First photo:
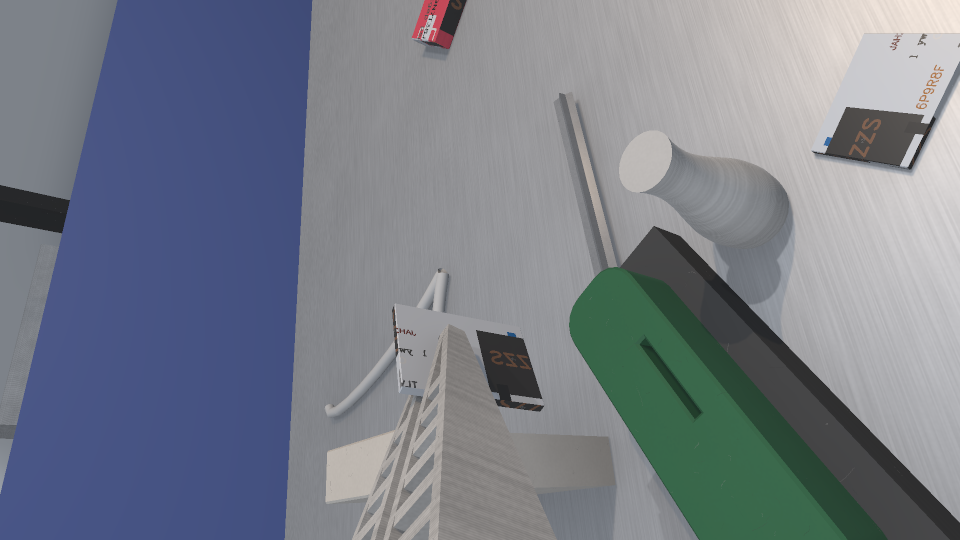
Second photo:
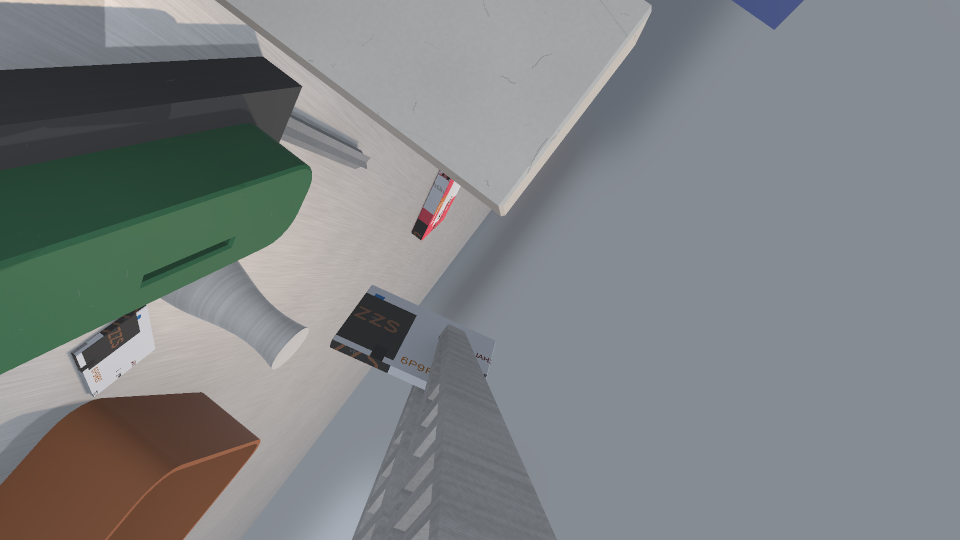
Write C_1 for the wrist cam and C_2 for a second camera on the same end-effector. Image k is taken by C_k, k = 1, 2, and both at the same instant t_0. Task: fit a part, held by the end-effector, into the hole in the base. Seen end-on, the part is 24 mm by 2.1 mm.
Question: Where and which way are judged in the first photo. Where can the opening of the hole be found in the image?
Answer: [666, 376]
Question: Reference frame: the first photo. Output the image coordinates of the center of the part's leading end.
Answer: [529, 366]
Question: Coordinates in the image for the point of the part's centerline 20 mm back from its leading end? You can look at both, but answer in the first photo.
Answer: [449, 353]
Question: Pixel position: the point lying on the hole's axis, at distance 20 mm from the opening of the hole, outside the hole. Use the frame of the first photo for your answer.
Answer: [614, 368]
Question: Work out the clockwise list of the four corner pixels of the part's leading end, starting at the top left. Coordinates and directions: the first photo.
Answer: [520, 327], [545, 405], [540, 411], [516, 333]
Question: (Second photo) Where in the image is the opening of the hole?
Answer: [191, 260]
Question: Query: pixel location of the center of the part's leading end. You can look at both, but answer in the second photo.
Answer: [352, 313]
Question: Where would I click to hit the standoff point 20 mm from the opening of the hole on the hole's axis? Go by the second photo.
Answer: [262, 316]
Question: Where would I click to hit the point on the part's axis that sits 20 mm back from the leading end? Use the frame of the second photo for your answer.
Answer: [436, 351]
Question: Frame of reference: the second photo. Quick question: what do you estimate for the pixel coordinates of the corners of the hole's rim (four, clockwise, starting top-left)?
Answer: [146, 276], [233, 238], [230, 246], [143, 285]
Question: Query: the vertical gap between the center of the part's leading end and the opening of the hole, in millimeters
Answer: 34.7 mm
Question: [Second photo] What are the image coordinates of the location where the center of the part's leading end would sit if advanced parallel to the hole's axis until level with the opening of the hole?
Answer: [229, 216]
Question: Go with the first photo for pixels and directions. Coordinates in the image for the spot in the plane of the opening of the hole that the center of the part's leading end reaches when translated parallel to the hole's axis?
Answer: [627, 379]
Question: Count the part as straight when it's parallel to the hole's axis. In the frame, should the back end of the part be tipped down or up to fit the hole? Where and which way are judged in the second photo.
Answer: down
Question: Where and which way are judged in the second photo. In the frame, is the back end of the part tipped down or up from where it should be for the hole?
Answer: up
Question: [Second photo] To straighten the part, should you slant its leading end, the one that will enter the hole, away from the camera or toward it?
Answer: away
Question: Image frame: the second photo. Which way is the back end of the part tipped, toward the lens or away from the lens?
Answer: Away from the lens
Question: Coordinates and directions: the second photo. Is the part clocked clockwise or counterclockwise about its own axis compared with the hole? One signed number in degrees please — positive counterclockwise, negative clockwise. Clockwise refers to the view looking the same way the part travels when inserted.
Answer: -2
